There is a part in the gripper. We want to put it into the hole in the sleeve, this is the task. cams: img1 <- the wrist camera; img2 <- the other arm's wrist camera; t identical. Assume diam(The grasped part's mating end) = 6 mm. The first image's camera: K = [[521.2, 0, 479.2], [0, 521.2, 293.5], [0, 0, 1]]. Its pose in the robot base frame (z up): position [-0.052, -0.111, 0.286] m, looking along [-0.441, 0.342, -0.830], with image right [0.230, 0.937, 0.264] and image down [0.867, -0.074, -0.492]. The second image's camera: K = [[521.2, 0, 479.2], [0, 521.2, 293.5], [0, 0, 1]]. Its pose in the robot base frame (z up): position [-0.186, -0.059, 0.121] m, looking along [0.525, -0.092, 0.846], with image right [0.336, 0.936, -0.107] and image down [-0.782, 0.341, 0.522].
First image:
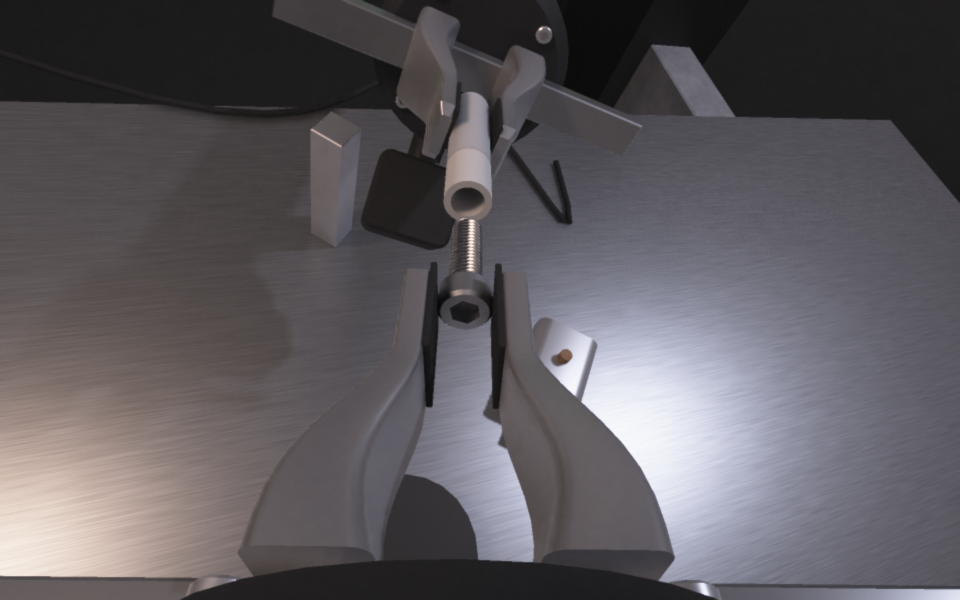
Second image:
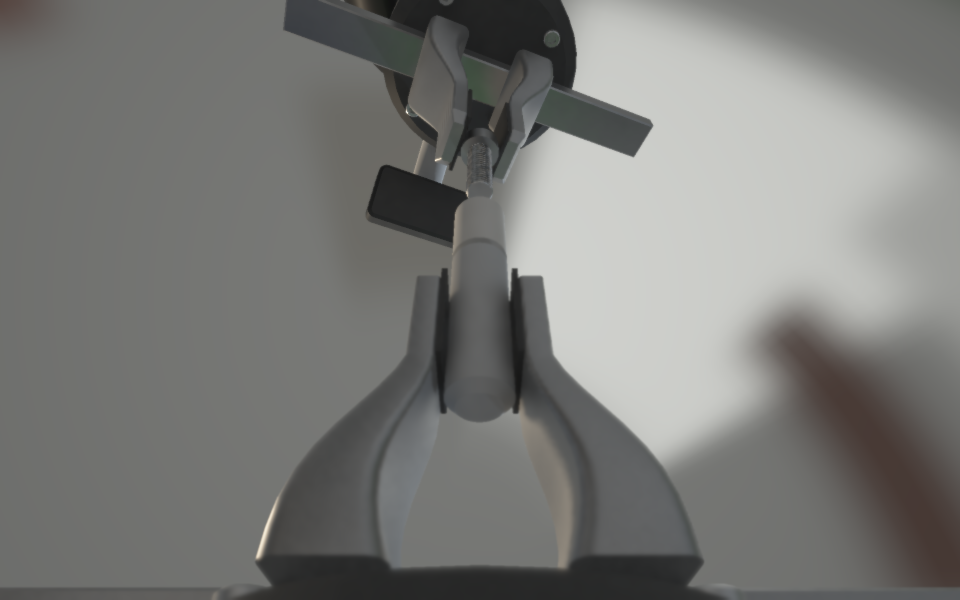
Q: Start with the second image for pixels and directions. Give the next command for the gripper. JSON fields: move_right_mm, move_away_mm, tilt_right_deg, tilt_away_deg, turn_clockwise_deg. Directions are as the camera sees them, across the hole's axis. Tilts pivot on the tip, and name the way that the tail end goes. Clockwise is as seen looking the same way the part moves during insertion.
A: {"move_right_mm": 0.0, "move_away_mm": 0.0, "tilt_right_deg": 0, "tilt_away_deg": 0, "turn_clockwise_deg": 0}
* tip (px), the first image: (467, 229)
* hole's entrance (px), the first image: (467, 202)
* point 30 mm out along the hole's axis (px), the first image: (465, 300)
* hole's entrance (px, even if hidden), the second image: (479, 217)
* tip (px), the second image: (479, 193)
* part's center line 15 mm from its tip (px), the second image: (479, 159)
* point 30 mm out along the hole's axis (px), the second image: (479, 149)
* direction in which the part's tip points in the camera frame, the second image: [0.00, 0.68, -0.74]
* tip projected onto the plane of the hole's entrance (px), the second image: (479, 217)
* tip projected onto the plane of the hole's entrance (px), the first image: (467, 202)
